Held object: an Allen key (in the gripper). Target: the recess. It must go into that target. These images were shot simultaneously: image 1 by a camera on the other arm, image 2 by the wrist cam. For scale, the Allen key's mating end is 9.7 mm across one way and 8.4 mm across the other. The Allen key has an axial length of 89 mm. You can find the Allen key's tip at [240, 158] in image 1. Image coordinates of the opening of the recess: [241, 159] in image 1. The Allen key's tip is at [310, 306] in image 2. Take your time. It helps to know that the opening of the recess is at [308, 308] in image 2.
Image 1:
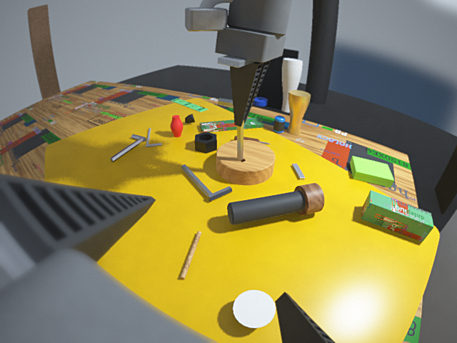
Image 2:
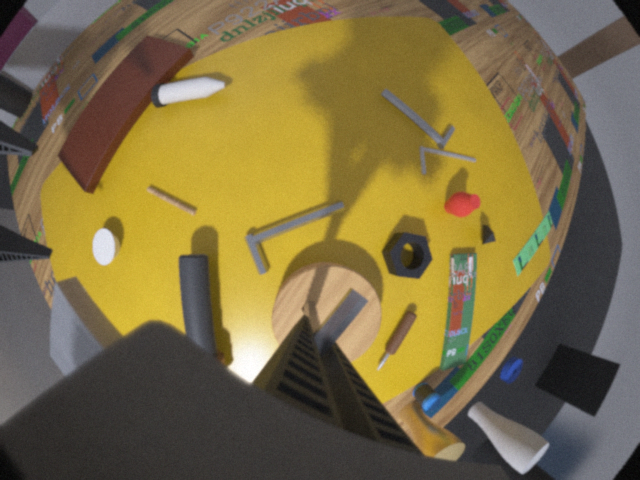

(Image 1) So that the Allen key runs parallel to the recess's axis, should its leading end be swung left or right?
Left

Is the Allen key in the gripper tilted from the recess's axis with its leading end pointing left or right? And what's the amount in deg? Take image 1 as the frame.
Right, 2 degrees

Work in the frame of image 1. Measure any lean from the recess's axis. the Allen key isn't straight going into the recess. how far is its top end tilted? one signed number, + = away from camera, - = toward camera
-4°

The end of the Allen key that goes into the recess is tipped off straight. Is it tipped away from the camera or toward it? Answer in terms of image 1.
away
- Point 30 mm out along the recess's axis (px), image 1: [242, 141]
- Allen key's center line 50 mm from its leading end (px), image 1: [240, 128]
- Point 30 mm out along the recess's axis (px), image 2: [311, 321]
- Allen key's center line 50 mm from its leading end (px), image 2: [312, 324]
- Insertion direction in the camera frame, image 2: [-0.12, 0.01, 0.99]
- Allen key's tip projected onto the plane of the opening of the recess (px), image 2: [310, 305]
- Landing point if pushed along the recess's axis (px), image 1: [240, 159]

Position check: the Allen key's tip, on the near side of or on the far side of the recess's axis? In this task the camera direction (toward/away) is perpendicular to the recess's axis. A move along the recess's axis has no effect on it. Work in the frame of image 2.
Near side

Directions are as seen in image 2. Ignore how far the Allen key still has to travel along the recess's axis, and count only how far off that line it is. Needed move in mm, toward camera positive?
-2.0 mm

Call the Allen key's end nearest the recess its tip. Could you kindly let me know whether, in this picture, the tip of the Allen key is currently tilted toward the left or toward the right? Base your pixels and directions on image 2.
The tip is tilted toward the right.

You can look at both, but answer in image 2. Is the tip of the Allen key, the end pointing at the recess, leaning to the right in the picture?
Yes
